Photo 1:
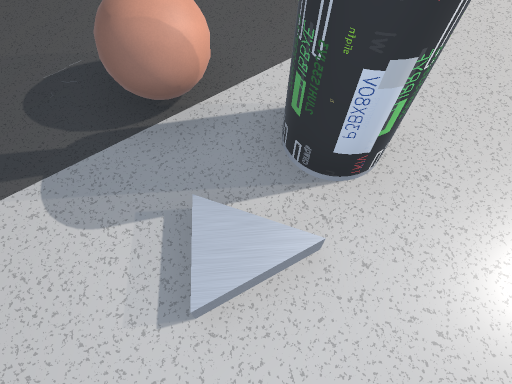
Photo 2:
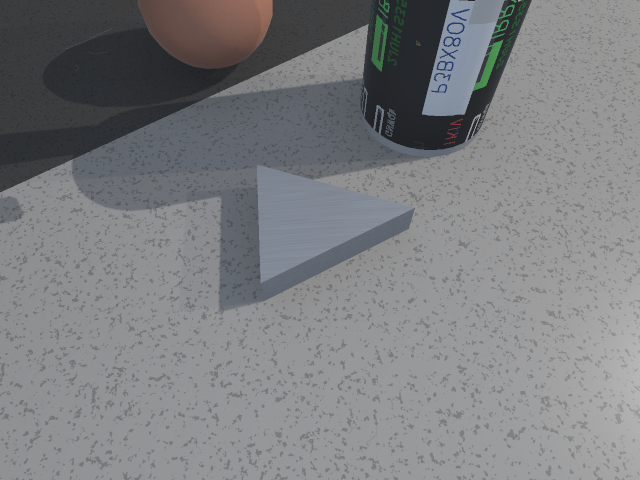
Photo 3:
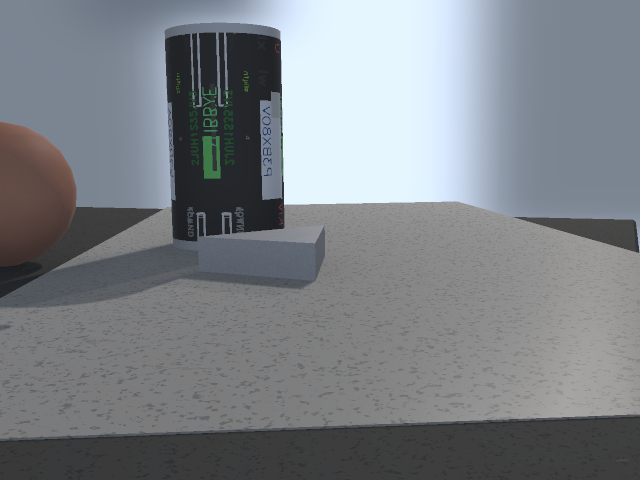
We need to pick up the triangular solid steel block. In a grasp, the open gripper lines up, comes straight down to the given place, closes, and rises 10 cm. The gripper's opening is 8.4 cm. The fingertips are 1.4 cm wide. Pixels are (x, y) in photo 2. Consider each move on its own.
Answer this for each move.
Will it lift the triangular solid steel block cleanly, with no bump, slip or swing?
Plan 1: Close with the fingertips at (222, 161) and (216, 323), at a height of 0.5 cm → No.
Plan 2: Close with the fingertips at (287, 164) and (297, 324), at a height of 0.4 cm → Yes.
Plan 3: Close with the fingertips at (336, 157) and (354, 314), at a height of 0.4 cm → Yes.
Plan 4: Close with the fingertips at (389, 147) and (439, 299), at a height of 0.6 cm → No.
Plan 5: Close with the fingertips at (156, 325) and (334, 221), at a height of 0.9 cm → No.
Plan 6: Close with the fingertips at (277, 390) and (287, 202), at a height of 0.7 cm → No.
